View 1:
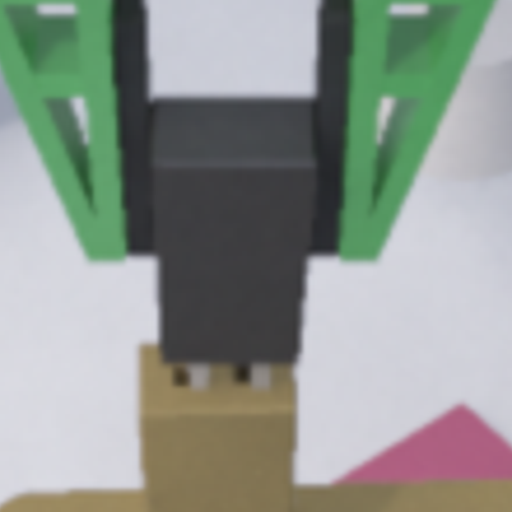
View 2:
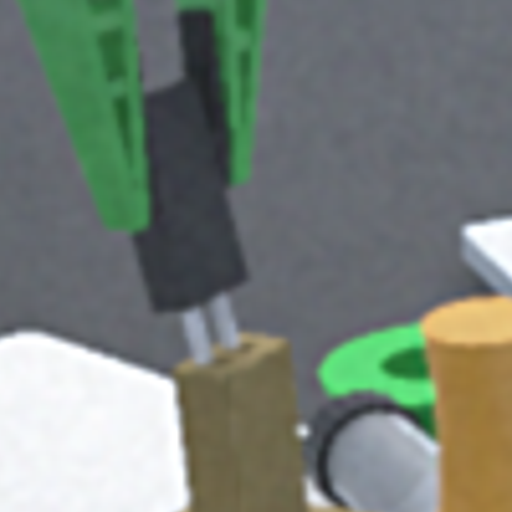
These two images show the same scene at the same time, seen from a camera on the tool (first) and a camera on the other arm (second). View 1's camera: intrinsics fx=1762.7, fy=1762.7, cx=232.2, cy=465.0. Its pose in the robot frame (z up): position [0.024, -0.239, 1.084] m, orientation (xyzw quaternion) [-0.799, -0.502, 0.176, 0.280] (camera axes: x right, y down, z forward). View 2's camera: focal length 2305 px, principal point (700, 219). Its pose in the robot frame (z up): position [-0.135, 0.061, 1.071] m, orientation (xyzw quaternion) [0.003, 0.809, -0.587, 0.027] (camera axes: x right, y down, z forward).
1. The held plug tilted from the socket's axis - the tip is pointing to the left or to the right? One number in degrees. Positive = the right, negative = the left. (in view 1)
-1

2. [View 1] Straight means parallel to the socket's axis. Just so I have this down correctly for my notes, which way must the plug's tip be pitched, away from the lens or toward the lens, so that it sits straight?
Toward

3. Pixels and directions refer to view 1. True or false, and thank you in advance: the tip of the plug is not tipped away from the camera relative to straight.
False

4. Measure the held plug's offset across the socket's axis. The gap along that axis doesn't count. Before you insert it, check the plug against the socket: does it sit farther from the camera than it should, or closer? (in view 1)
Closer

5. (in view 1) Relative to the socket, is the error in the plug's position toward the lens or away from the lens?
Toward the lens

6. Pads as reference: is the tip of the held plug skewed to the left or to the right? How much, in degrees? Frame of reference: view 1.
1 deg left
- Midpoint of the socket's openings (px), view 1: (216, 373)
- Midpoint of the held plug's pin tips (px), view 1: (229, 380)
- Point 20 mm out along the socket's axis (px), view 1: (214, 197)
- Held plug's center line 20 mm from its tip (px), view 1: (232, 241)
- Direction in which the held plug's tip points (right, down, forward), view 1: [-0.01, 0.47, 0.88]
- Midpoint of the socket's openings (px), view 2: (231, 354)
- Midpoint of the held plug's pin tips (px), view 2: (217, 353)
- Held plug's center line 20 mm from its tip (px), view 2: (174, 196)
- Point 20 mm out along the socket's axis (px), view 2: (212, 196)
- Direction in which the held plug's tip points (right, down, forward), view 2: [0.21, 0.95, 0.23]
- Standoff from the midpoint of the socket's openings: 0.3 mm
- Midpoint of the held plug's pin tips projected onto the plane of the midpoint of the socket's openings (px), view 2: (218, 355)
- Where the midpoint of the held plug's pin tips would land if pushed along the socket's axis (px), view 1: (229, 383)
